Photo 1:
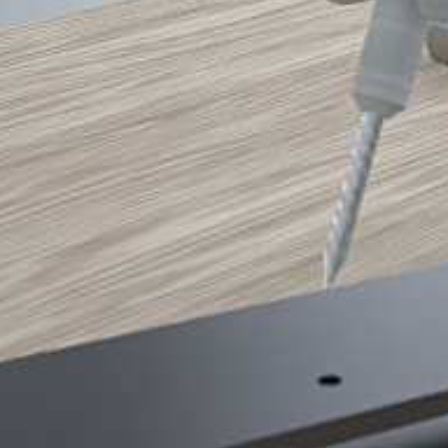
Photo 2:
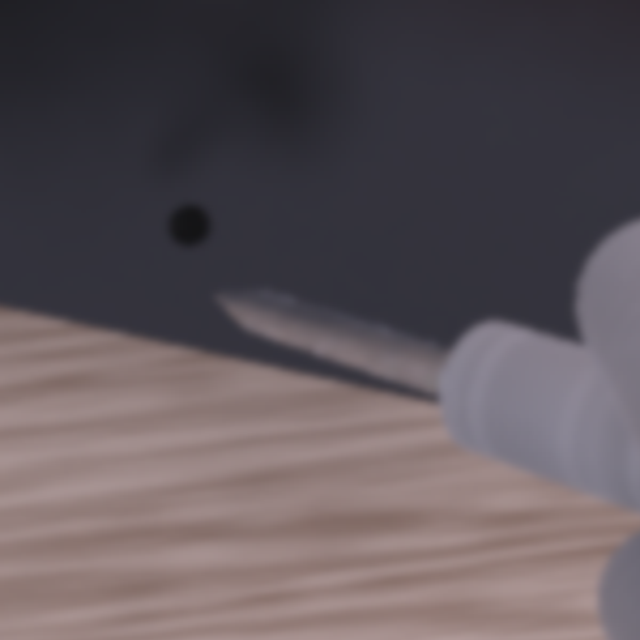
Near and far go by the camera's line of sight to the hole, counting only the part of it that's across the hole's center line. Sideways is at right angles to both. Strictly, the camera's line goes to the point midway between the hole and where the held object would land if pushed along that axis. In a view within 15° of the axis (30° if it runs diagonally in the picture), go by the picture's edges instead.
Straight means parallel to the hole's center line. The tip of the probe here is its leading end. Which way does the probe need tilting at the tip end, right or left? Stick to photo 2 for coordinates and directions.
Right
